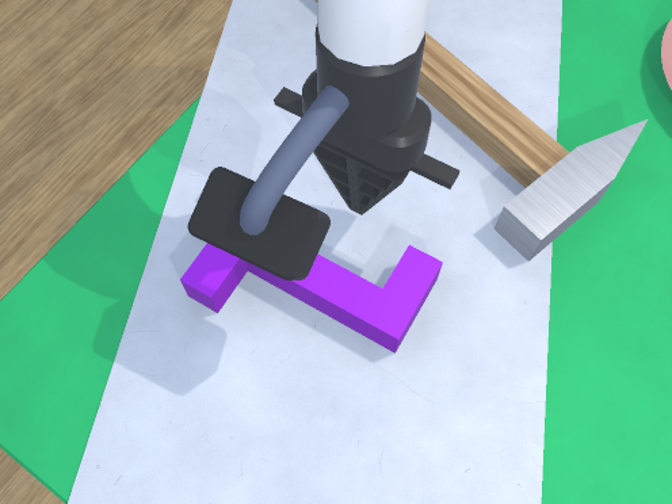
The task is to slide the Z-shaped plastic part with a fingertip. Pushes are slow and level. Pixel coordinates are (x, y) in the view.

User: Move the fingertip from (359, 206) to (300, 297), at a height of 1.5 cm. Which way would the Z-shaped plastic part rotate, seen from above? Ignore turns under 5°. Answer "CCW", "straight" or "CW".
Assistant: straight
